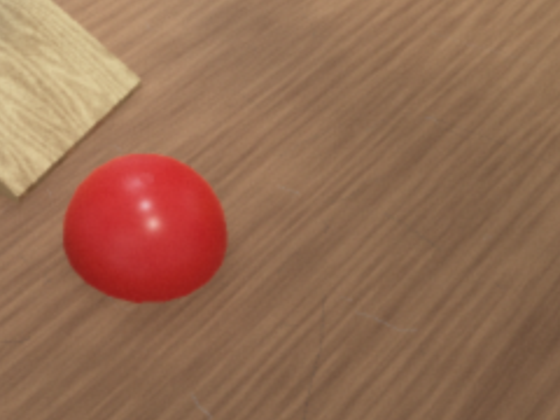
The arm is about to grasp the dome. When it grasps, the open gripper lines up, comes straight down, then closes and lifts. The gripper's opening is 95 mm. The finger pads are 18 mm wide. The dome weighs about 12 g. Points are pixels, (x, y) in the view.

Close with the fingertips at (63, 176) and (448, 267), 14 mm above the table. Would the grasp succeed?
No
